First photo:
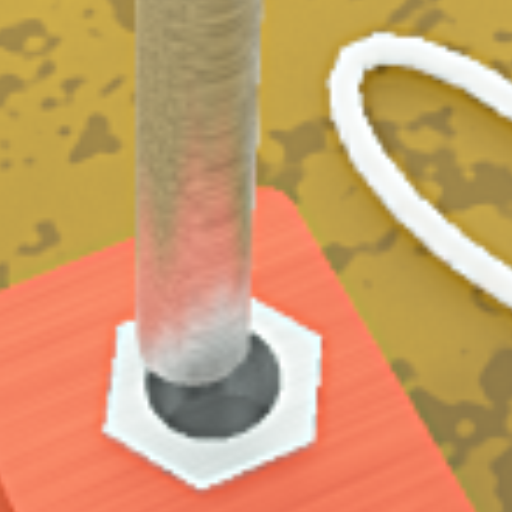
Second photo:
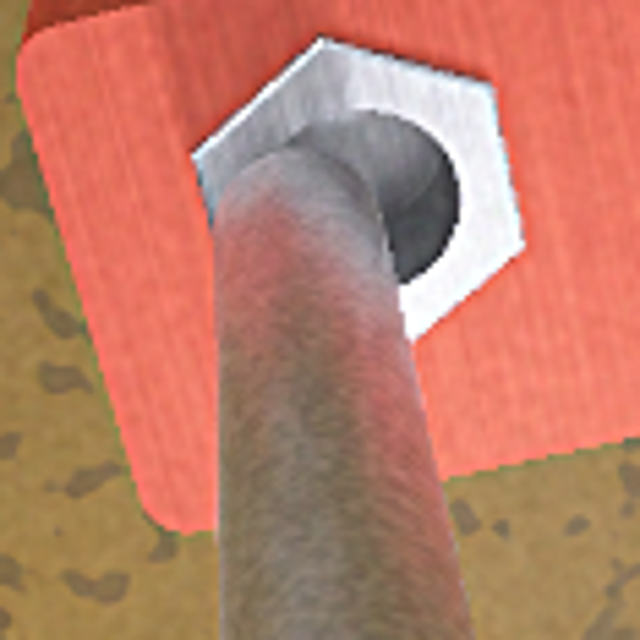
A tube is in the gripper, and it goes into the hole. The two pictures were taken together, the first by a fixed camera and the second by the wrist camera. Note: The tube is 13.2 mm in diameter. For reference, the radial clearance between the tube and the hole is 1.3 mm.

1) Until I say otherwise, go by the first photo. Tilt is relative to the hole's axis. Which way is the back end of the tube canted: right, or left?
It's canted right.
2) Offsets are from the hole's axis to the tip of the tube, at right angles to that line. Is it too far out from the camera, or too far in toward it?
Too far out from the camera, 4.8 mm.
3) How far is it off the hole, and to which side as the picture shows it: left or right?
1.8 mm to the left
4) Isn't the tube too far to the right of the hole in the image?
No
